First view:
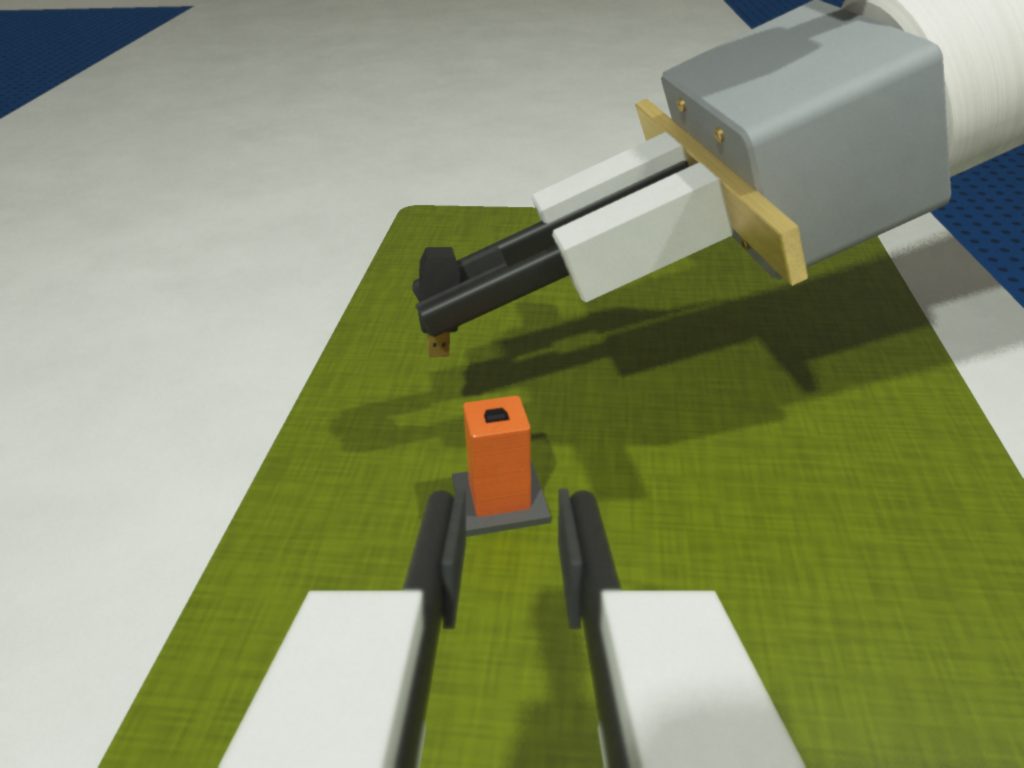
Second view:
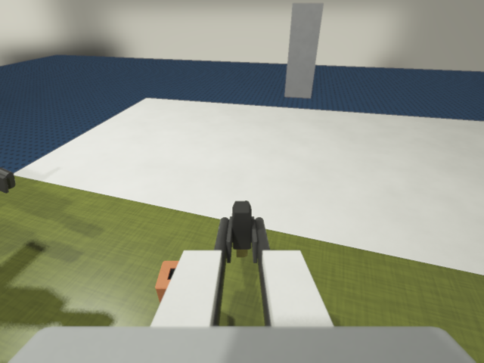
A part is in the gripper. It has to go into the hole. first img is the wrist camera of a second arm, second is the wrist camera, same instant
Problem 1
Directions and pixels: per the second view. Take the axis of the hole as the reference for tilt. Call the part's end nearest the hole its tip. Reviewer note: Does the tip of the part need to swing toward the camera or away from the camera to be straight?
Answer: The tip needs to swing 5.3° toward the camera.
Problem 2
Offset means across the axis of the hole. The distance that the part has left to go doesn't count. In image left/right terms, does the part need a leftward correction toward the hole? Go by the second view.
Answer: Yes
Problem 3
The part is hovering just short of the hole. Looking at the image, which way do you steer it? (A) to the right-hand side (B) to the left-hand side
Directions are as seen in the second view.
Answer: B
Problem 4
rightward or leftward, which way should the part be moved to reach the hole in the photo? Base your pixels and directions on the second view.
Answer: leftward
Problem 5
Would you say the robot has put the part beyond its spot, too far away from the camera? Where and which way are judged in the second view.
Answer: Yes
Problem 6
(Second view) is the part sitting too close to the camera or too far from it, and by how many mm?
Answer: too far from the camera, 7.5 mm
